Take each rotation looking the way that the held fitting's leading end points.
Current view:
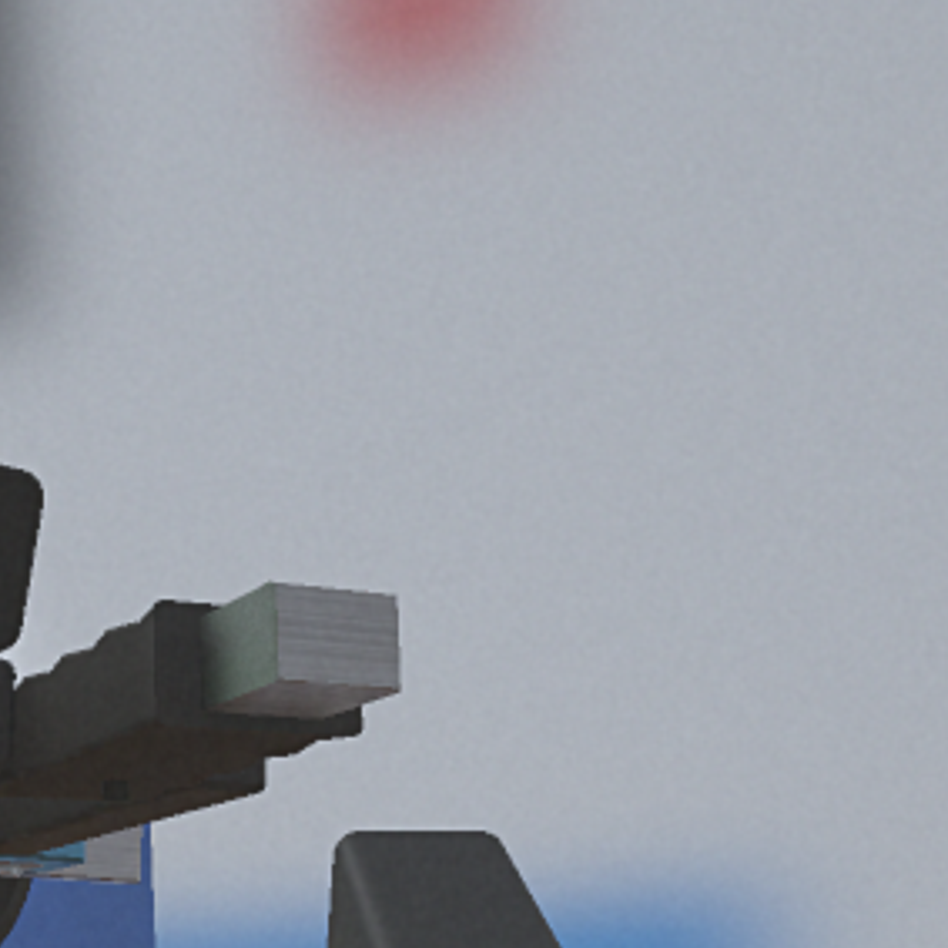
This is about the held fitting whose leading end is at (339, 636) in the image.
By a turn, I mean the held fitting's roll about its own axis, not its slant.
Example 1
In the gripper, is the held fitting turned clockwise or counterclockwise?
Clockwise
